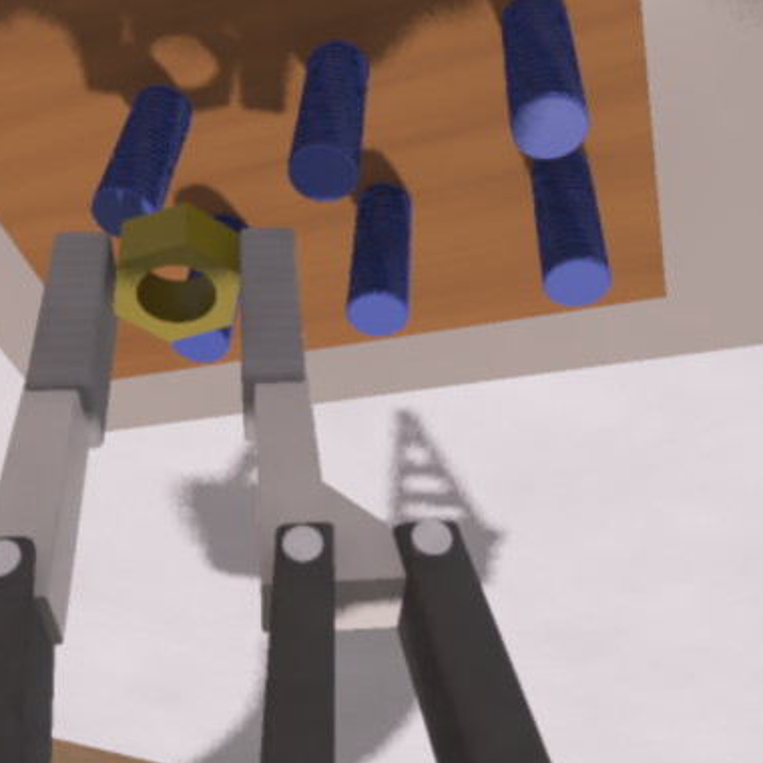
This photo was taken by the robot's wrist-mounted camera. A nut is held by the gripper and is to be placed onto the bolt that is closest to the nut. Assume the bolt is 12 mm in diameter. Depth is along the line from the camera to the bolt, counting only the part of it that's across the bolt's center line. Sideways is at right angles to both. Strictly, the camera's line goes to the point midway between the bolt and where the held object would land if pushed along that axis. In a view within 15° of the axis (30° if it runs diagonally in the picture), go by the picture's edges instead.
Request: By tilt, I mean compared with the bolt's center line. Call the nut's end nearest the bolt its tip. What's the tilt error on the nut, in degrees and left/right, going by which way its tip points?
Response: 9° left
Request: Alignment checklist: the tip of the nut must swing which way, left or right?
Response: right
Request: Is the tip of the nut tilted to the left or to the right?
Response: The tip is tilted to the left.
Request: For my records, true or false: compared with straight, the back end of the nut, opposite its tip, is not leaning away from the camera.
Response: True
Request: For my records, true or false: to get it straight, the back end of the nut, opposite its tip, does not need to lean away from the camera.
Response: False
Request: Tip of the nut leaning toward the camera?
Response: No
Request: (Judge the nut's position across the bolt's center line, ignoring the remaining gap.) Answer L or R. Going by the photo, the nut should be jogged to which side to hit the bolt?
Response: L
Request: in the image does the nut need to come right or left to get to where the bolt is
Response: left
